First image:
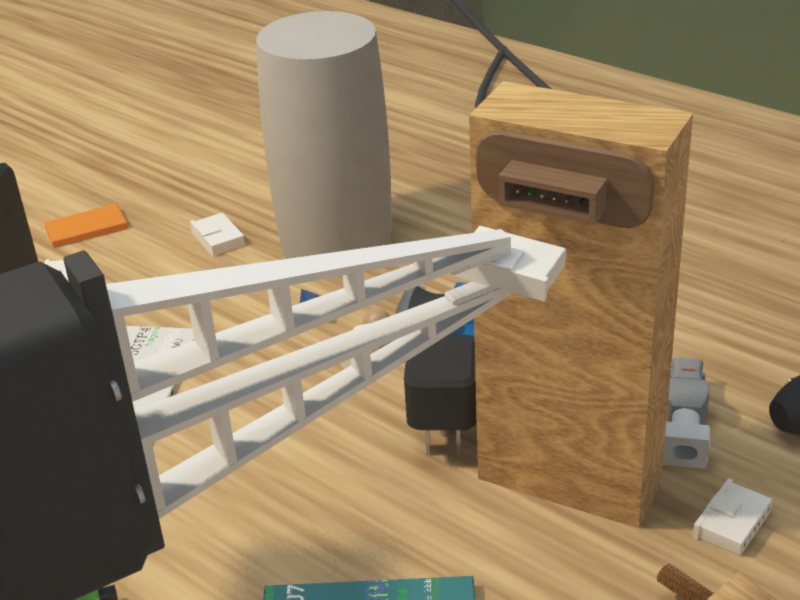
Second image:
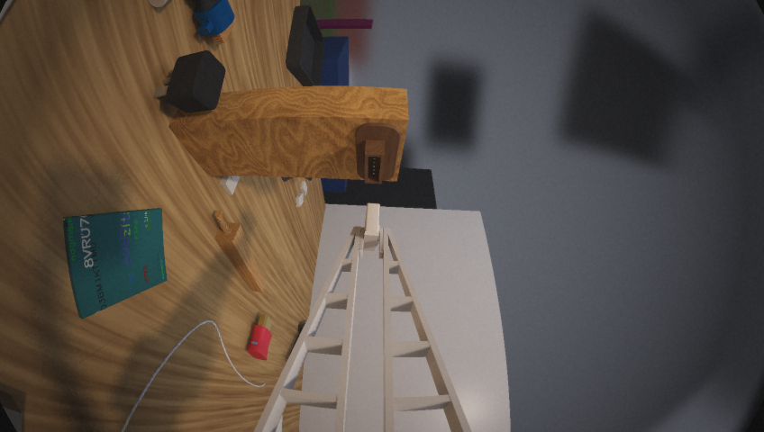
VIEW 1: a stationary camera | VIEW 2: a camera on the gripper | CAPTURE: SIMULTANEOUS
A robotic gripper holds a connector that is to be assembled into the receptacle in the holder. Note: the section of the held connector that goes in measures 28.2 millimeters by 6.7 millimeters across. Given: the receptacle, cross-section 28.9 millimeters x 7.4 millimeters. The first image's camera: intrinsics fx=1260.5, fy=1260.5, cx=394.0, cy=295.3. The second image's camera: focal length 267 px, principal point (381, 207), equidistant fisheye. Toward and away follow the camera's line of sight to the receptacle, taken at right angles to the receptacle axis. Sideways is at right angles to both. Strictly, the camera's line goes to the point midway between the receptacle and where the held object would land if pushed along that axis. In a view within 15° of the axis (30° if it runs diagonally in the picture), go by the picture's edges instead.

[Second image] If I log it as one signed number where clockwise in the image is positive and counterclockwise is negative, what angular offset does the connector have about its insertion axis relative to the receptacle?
3°
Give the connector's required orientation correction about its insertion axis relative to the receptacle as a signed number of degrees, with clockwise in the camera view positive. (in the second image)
-3°
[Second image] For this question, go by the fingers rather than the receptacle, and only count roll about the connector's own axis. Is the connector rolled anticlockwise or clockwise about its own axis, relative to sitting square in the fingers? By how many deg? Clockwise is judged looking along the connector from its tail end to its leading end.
clockwise, 3°
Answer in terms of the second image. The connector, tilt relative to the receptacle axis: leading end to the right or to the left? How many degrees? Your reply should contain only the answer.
right, 1°
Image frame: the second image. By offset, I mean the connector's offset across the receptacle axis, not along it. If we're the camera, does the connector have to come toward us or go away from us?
toward us
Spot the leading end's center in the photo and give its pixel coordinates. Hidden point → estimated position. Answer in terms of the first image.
(521, 245)
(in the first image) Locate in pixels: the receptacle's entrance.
(546, 199)
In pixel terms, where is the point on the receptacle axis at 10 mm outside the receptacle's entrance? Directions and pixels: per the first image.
(534, 215)
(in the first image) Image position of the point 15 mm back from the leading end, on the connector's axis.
(502, 271)
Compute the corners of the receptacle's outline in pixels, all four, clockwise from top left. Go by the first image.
(504, 181), (589, 198), (588, 218), (504, 201)
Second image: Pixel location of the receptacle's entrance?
(373, 170)
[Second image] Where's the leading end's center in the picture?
(371, 213)
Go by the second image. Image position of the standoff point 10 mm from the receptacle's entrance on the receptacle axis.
(373, 184)
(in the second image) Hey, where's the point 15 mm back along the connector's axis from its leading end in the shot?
(370, 237)
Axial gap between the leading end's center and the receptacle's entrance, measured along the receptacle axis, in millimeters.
27.9 mm
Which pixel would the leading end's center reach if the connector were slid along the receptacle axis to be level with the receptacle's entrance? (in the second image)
(373, 173)
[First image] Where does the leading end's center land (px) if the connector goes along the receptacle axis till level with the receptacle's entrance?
(556, 201)
